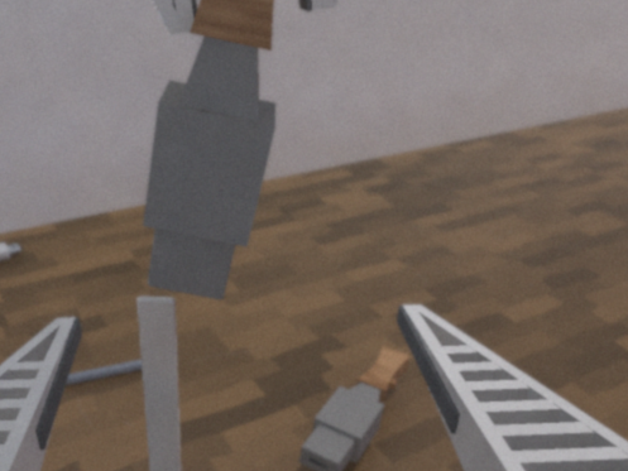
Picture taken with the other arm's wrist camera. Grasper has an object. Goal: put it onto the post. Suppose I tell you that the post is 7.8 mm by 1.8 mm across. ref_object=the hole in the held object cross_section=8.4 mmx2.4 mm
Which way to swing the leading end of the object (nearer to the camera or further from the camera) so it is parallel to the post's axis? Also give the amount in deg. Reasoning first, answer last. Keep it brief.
If it were straight, the object would be seen about 58° from end-on
It's seen about 57° from end-on
Its back end leans 58 - 57 = 1° nearer to the camera, so its leading end points further from the camera
Answer: nearer, 1 deg
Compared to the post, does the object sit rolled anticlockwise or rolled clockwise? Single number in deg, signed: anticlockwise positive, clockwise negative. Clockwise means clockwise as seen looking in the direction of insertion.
-1
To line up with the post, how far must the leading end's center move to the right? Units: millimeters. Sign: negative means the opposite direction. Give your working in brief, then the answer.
Leading end at (187, 281), post at (156, 297)
Gap along the axis ≈ 4.0 mm
Pushed straight on, it lands at (188, 298)
Its miss has a component of 32.1 px to the right
Scale that way ≈ 4.96 px/mm
Offset = 32.1 / 4.96 = 6.5 mm
Answer: -6.5
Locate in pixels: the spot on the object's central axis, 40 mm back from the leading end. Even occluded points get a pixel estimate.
(224, 77)
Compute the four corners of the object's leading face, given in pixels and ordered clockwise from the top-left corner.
(154, 262), (226, 277), (223, 301), (146, 286)
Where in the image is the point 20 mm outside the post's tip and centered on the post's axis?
(150, 207)
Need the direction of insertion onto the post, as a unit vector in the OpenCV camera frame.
[-0.02, 0.81, 0.58]
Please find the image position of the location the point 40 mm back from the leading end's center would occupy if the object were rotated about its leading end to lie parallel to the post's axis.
(183, 72)
